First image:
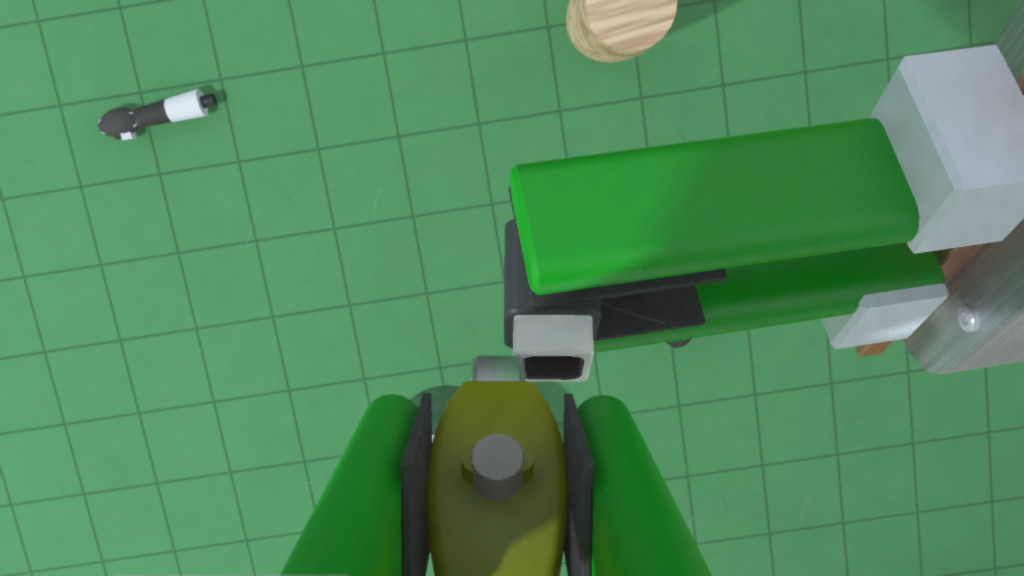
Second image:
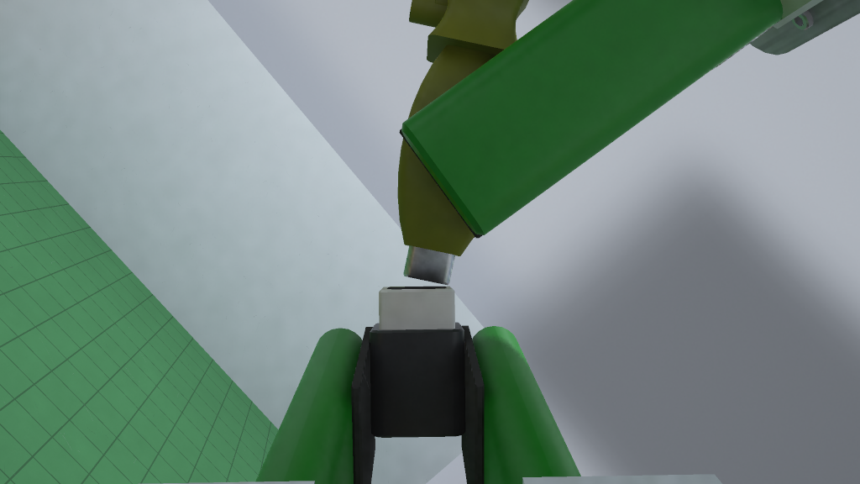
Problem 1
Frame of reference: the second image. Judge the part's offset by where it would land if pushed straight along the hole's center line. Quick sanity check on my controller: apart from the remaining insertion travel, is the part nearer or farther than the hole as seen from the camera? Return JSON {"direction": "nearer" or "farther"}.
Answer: {"direction": "farther"}
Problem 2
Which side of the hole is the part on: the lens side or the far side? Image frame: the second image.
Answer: the far side
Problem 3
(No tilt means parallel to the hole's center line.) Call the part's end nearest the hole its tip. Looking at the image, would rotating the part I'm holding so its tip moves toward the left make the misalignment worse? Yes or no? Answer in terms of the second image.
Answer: Yes
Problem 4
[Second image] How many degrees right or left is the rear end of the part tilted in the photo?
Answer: 12.4° right.
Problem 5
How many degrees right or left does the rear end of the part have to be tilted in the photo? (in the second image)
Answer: 12.4° left.
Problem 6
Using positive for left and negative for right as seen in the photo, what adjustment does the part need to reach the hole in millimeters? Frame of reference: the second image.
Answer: +1.6 mm
